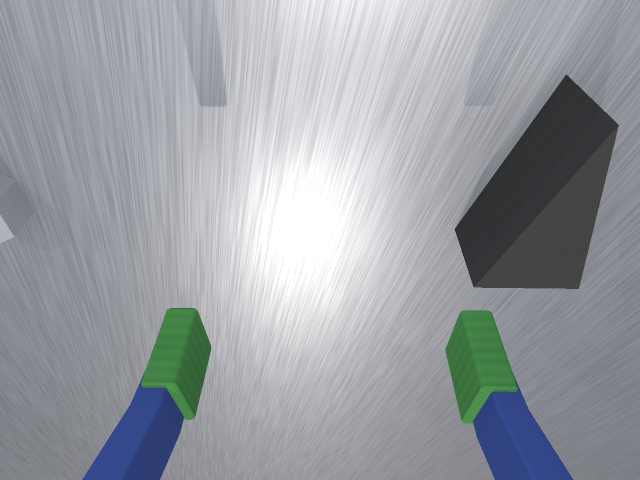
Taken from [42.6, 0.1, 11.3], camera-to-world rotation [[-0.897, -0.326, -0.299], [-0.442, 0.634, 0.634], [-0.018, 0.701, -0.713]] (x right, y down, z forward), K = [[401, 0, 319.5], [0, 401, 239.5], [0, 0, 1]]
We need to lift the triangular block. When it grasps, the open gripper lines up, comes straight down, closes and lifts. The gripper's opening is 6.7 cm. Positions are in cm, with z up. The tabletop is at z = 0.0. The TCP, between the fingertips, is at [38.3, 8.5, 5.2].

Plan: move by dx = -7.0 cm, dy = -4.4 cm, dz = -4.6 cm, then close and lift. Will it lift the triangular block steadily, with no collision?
Yes
